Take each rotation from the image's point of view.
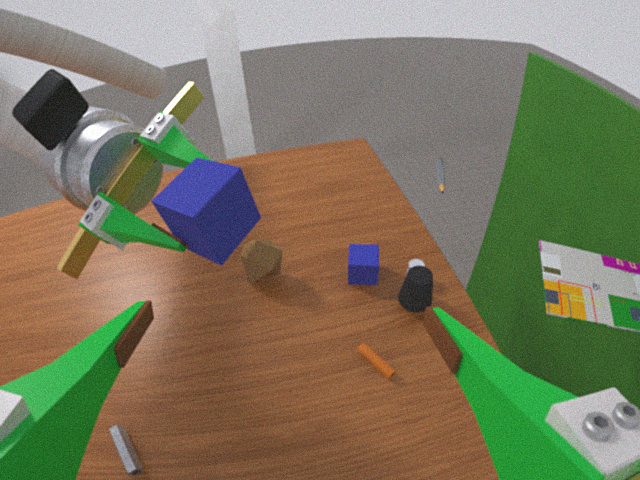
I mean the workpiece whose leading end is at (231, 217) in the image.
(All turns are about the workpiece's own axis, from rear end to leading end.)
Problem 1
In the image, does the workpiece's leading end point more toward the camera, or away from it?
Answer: toward
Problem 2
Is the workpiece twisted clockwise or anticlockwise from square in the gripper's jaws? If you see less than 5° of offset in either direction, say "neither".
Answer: clockwise
